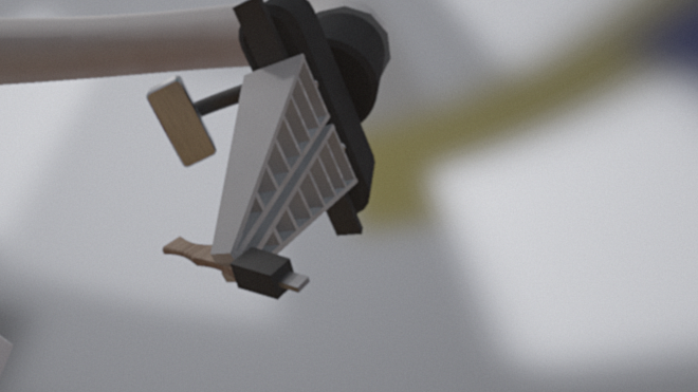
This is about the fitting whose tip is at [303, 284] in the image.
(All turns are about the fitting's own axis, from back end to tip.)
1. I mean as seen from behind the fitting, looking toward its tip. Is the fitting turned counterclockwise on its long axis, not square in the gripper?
Yes

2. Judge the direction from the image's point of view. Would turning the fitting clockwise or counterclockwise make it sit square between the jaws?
Counterclockwise
